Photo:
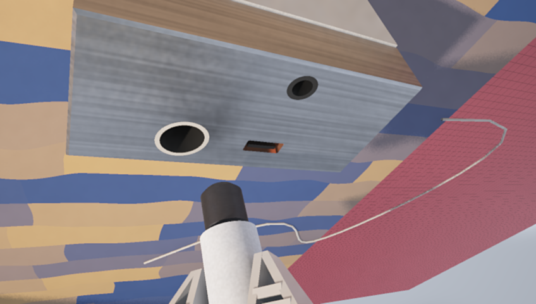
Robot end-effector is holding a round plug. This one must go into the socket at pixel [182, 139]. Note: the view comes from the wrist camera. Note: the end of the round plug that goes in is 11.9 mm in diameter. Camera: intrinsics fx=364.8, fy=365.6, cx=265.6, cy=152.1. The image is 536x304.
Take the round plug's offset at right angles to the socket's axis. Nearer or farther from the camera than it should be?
farther
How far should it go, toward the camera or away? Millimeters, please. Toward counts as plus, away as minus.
+9.8 mm
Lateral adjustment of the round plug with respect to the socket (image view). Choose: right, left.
Left
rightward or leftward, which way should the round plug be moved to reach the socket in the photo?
leftward
